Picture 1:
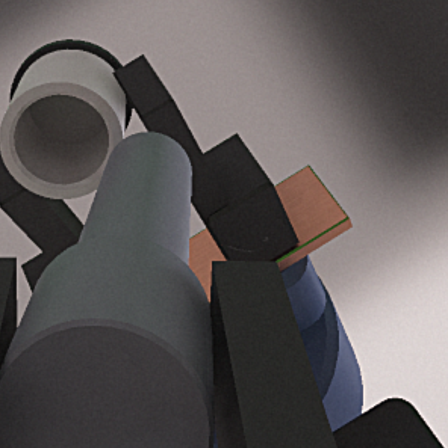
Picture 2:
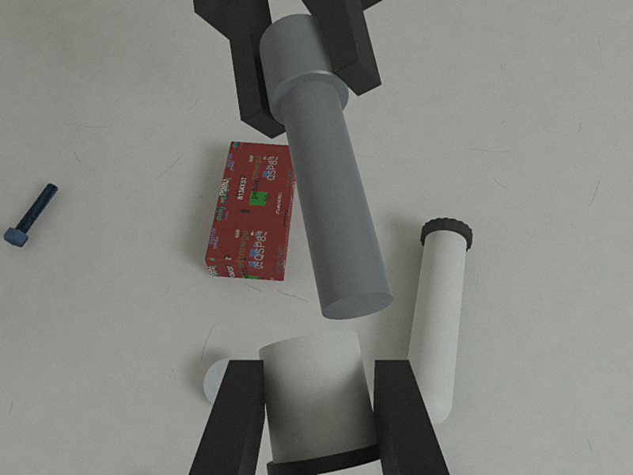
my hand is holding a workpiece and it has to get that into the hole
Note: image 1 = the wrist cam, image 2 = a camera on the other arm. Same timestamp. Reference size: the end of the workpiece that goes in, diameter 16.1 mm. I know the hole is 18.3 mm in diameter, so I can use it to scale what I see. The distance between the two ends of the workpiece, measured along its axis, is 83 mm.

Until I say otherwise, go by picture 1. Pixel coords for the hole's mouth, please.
[61, 141]

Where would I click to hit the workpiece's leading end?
[148, 173]

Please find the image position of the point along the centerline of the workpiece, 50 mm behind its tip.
[126, 286]

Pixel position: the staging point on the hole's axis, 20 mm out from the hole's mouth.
[50, 183]

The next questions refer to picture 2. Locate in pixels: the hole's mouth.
[308, 343]

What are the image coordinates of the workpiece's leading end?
[357, 306]

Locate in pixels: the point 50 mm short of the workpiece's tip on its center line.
[316, 130]

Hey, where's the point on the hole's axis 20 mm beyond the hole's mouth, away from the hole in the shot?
[294, 264]

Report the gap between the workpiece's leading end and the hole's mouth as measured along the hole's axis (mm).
4.0 mm

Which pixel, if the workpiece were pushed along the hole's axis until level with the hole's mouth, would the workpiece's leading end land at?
[361, 324]

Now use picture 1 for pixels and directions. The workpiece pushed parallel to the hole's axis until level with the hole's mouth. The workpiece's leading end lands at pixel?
[148, 165]

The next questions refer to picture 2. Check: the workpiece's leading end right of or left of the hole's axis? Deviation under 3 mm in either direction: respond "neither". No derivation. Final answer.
Right

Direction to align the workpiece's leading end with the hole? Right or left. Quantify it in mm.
Left, 12.8 mm

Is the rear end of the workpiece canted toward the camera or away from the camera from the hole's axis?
Away

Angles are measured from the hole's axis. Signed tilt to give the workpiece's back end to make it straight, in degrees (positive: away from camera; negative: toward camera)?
-6°

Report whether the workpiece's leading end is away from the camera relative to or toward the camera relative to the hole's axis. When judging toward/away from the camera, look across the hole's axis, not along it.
Toward

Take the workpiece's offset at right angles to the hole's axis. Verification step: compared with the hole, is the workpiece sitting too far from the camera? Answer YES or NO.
NO

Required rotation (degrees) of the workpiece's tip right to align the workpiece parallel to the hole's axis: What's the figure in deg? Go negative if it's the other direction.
-1

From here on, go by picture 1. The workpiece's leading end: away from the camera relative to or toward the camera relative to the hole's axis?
Away

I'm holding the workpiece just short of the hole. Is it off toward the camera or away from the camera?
It's off away from the camera.
